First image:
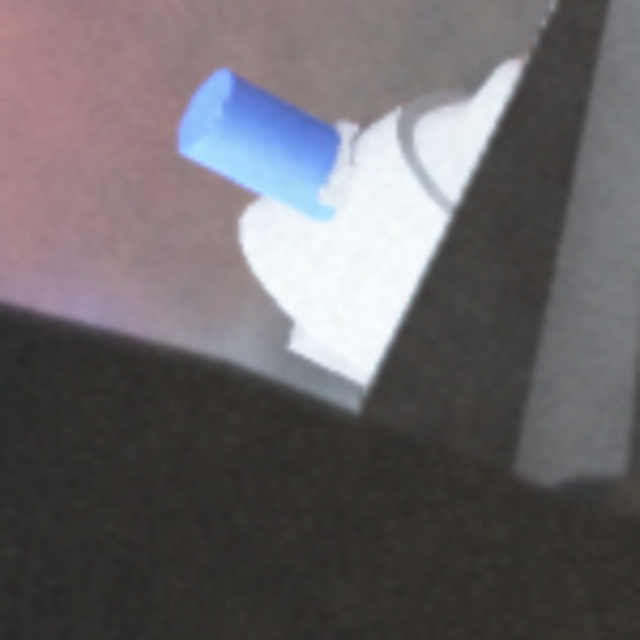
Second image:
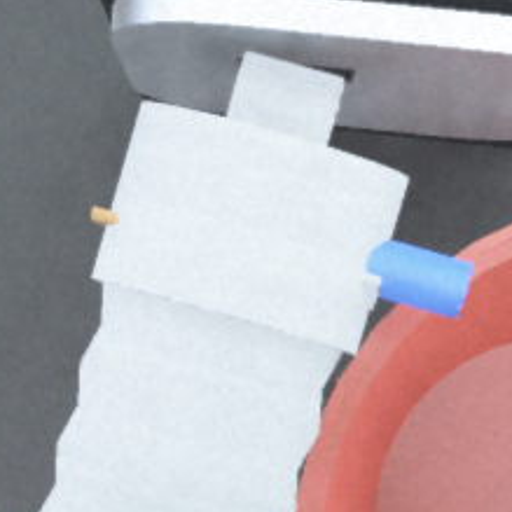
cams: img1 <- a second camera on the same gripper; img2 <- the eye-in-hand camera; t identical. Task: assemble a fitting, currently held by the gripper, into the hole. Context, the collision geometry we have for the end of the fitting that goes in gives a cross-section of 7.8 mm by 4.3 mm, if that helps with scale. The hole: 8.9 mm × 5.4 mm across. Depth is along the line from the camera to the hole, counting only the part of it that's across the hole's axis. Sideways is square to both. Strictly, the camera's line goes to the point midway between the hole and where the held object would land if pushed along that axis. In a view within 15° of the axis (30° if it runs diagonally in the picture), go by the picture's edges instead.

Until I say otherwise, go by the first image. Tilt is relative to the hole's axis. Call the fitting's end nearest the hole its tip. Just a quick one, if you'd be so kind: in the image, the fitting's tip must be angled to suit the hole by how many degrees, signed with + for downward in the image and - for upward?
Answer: +9°
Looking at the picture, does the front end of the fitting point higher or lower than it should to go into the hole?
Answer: higher
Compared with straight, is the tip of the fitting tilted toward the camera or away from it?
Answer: The tip is tilted 4° toward the camera.
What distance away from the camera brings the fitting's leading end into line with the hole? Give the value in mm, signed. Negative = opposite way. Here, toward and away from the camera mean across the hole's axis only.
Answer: 6.3
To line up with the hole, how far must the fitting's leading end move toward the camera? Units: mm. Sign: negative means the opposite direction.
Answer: -6.3
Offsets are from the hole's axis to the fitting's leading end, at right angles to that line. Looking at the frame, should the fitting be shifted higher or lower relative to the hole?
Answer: Higher
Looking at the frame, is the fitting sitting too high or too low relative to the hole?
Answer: Too low
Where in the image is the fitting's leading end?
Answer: (357, 342)
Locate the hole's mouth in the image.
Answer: (378, 238)
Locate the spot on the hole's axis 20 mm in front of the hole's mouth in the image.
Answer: (542, 73)
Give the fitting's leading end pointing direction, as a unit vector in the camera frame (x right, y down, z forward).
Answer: [-0.66, 0.43, 0.62]
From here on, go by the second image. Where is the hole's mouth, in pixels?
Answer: (295, 70)
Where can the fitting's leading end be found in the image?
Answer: (295, 69)
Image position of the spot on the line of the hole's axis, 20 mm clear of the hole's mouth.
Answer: (265, 320)
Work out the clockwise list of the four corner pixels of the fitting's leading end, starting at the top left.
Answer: (245, 50), (345, 78), (343, 89), (246, 61)
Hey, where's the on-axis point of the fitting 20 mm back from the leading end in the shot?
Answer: (220, 323)
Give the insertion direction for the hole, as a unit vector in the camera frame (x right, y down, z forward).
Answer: [0.11, -0.99, -0.08]
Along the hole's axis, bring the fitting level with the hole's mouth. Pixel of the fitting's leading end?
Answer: (297, 53)
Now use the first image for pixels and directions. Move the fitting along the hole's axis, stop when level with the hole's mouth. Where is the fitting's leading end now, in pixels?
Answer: (347, 352)
